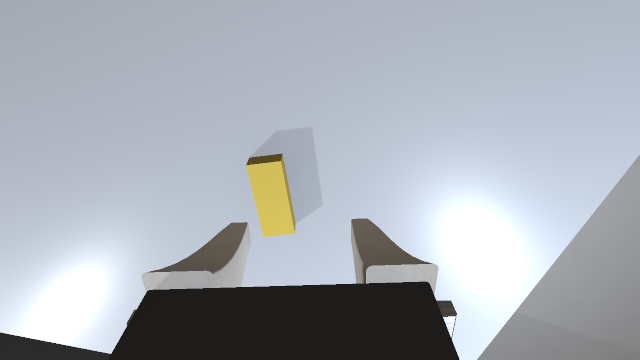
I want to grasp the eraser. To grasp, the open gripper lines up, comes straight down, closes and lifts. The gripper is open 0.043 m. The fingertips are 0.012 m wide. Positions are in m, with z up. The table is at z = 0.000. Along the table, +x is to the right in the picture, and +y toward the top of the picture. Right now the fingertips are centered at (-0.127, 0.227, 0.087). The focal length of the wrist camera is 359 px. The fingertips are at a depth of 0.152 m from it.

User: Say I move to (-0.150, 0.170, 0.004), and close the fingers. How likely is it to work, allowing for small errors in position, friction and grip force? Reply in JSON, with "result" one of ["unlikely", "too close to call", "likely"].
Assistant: {"result": "likely"}

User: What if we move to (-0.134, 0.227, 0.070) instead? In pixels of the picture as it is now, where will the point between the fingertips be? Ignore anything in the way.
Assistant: (286, 209)

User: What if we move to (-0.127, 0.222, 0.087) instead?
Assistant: (300, 241)

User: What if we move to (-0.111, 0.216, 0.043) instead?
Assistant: (333, 200)

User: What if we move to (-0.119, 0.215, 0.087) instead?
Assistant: (317, 253)

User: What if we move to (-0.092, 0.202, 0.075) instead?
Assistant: (374, 257)

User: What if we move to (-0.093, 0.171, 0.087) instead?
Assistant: (371, 323)

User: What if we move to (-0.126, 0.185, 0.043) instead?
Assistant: (306, 246)
